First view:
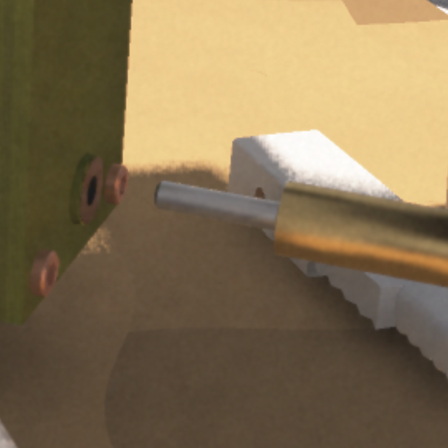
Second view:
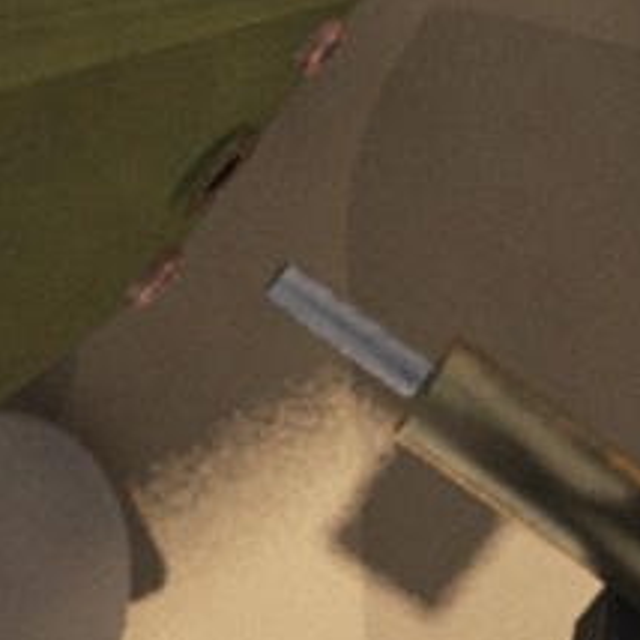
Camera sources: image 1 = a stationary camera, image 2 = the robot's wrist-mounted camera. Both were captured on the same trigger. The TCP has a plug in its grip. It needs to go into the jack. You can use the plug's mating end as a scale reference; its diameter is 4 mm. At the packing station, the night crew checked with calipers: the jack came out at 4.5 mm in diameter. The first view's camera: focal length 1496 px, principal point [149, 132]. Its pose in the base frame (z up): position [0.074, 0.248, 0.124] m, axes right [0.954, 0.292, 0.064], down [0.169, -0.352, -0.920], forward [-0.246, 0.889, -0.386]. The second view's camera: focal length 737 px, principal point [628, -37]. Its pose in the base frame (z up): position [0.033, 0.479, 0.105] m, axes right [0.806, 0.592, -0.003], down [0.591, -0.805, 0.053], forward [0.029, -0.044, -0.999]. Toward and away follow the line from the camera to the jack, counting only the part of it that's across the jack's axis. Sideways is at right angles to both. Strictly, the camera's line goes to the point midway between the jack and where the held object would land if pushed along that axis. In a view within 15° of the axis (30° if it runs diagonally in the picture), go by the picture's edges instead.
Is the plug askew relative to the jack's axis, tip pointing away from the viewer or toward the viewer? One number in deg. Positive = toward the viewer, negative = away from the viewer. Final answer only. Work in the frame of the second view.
0

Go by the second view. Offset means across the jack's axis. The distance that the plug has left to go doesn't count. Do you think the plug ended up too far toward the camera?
Yes

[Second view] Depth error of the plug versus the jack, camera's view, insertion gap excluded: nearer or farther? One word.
nearer
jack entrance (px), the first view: [91, 190]
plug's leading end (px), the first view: [156, 193]
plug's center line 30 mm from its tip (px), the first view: [370, 233]
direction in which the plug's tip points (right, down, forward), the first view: [-0.95, -0.17, 0.25]
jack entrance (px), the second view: [223, 174]
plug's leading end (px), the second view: [276, 274]
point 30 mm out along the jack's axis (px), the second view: [465, 346]
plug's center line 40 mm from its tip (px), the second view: [609, 510]
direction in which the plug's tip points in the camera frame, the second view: [-0.81, -0.59, -0.03]
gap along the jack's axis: 10.6 mm
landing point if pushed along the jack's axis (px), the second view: [186, 211]
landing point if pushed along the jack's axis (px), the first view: [85, 180]
